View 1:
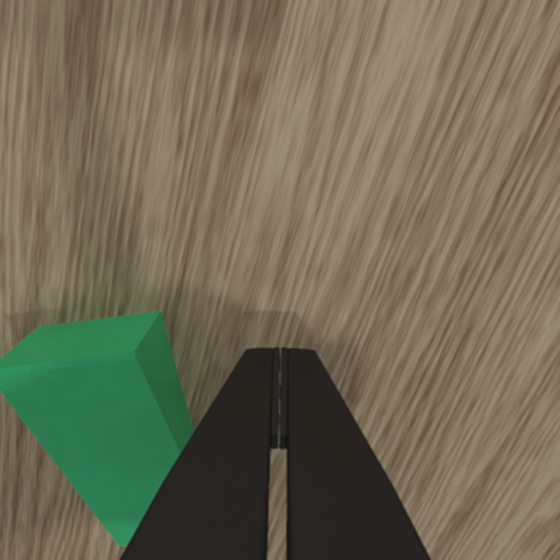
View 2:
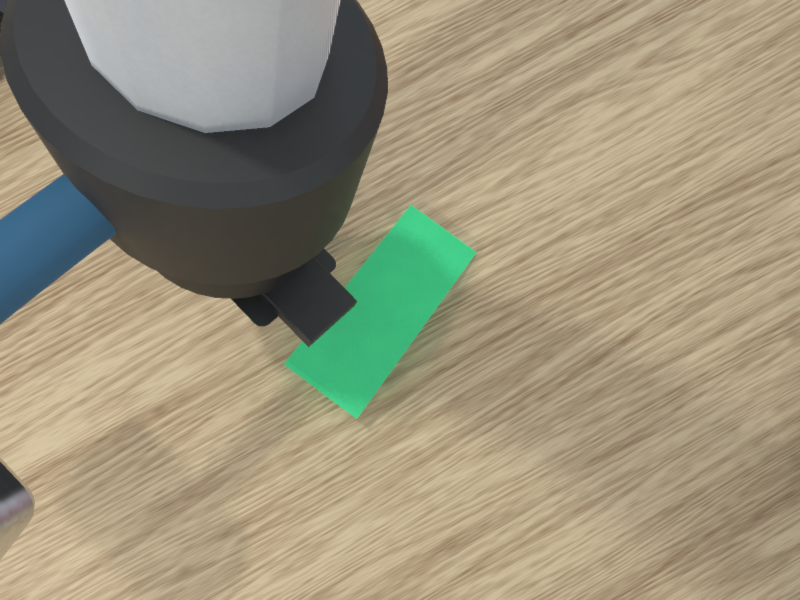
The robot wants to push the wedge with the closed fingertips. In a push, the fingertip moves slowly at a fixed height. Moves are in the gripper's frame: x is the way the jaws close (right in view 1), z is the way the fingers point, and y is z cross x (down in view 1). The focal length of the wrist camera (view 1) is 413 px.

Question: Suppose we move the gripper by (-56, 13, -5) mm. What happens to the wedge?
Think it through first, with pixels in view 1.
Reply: The push goes from (280, 354) to (82, 392).
In view 1, it goes mostly left.
The center of mass is at (120, 427). Projected to the push's height, it's at (111, 443).
The push's line passes above the center of mass.
Pushing left, above the center of mass, turns it counterclockwise.
Answer: It slides, and turns counterclockwise by about 35° (seen from above).
